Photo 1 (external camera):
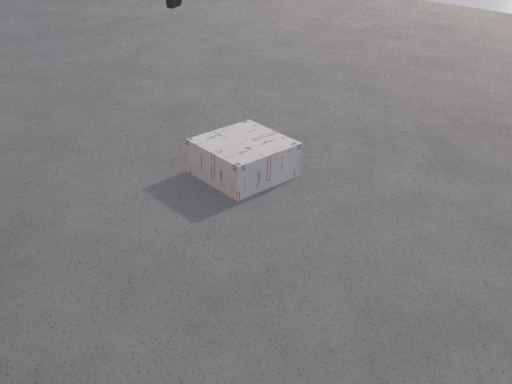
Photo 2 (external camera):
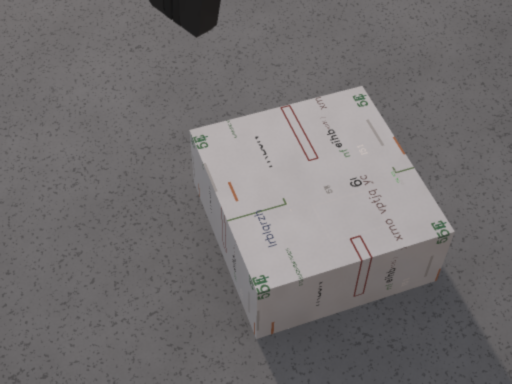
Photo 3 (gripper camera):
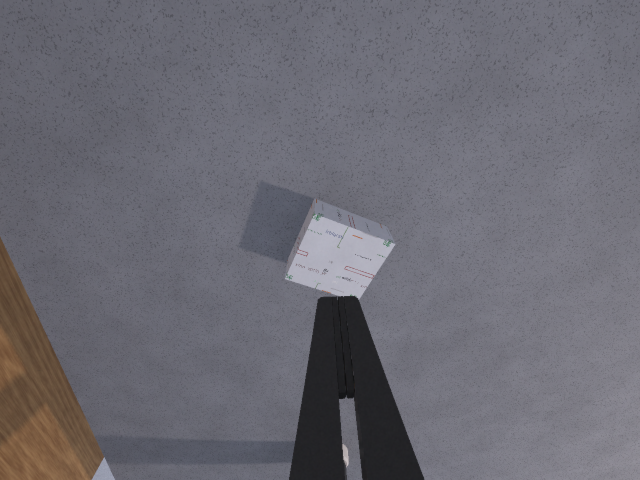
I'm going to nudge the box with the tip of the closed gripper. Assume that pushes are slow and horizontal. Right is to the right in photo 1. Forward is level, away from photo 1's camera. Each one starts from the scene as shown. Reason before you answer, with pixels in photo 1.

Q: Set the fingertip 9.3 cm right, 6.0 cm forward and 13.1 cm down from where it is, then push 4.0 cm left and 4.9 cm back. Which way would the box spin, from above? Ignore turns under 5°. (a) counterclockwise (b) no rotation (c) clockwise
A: Center of mass: (243, 157)
Path: (281, 131) to (238, 151)
Looking along the push, its line passes 2.0 cm right of the center of mass.
Pushing on the right turns it counterclockwise.
Answer: a

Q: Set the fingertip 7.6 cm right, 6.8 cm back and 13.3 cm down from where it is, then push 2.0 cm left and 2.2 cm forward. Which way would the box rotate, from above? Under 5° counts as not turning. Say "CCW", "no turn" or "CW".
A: Center of mass: (243, 157)
Path: (264, 196) to (240, 183)
Looking along the push, its line passes 2.2 cm left of the center of mass.
Pushing on the left turns it clockwise.
Answer: CW

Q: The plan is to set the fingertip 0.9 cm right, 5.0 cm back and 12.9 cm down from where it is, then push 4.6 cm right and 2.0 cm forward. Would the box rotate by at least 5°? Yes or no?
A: Center of mass: (243, 157)
Path: (184, 179) to (240, 170)
Looking along the push, its line passes 1.2 cm right of the center of mass.
Pushing on the right turns it counterclockwise.
Answer: Yes

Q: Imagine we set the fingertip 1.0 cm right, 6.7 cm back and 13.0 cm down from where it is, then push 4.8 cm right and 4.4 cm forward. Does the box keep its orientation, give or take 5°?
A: Center of mass: (243, 157)
Path: (182, 191) to (243, 168)
Looking along the push, its line passes 0.6 cm right of the center of mass.
Pushing on the right turns it counterclockwise.
Answer: No.

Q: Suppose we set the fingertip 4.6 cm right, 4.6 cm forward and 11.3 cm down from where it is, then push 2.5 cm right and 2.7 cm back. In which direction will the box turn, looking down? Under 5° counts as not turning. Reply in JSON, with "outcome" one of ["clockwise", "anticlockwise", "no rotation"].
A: Center of mass: (243, 157)
Path: (232, 118) to (258, 130)
Looking along the push, its line passes 3.3 cm left of the center of mass.
Pushing on the left turns it clockwise.
Answer: {"outcome": "clockwise"}
